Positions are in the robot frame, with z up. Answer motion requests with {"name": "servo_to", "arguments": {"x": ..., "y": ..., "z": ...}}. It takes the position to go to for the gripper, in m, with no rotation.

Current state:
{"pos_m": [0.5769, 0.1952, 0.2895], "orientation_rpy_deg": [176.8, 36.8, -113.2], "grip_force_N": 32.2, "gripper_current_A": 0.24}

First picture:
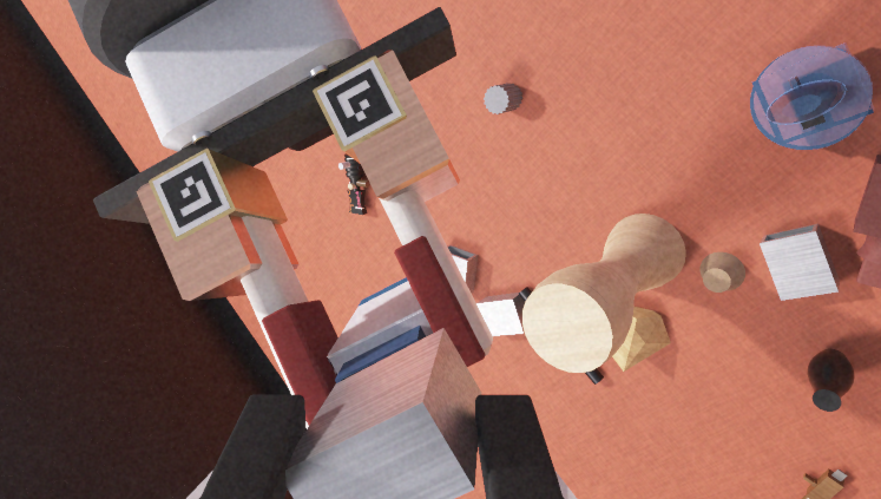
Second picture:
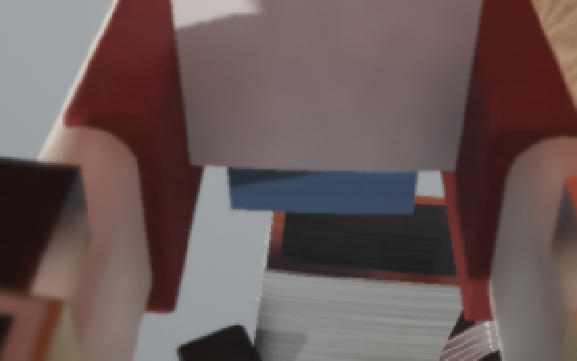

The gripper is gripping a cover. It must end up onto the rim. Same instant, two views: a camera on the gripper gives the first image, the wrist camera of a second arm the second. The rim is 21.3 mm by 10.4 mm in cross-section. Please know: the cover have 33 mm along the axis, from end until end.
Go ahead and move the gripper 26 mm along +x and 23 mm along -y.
{"name": "servo_to", "arguments": {"x": 0.6029, "y": 0.1722, "z": 0.2895}}
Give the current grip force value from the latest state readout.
32.2 N
